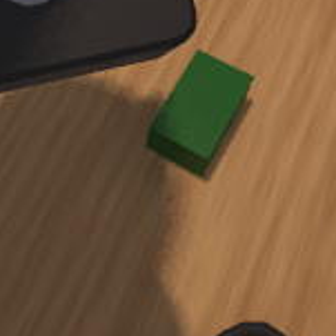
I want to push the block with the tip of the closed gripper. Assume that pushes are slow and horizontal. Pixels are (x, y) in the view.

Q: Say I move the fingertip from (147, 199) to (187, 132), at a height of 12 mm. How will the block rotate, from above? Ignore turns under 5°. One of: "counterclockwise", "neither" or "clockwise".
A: neither
